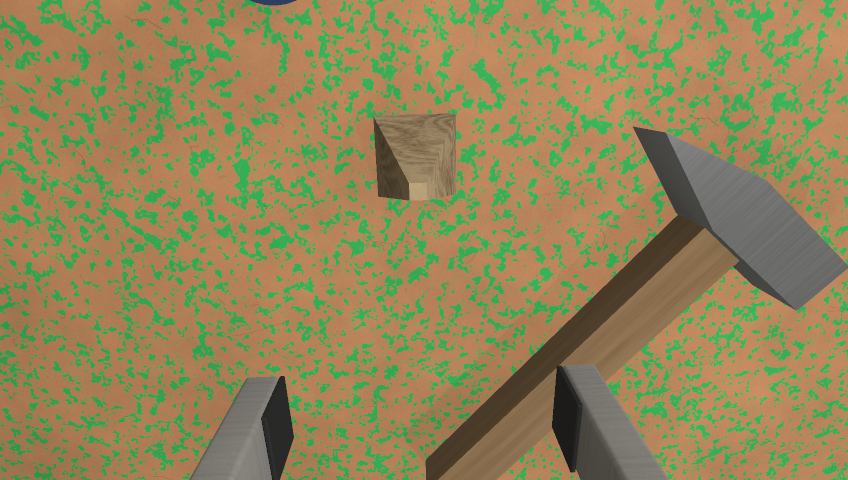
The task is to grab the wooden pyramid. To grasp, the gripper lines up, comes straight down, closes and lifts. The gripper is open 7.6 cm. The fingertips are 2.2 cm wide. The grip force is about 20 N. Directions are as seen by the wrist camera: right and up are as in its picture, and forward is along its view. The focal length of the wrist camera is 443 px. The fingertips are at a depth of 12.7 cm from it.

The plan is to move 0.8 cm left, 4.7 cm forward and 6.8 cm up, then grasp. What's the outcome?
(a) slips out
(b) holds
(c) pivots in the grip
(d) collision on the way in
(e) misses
b

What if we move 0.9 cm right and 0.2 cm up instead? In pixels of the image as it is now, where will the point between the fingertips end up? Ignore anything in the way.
(454, 394)

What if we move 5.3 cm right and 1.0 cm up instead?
(606, 366)
